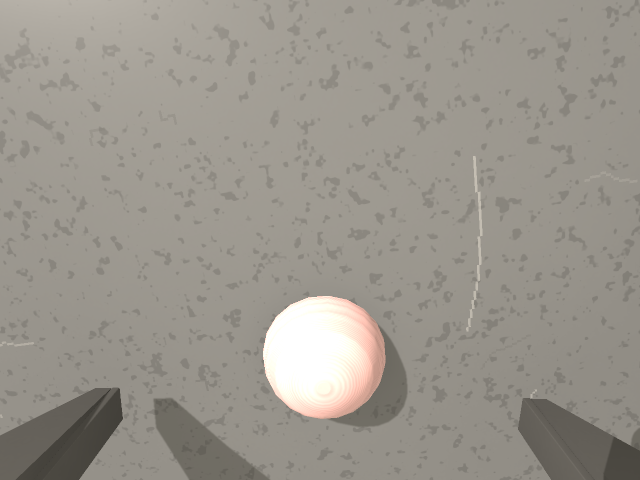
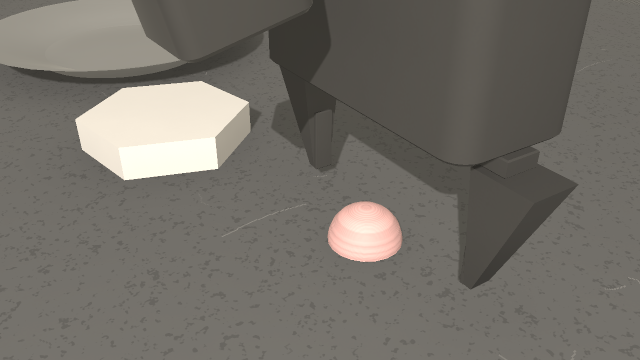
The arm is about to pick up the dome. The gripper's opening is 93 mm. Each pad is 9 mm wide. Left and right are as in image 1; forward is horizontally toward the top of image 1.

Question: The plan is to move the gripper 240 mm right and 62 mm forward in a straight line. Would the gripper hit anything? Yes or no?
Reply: Yes
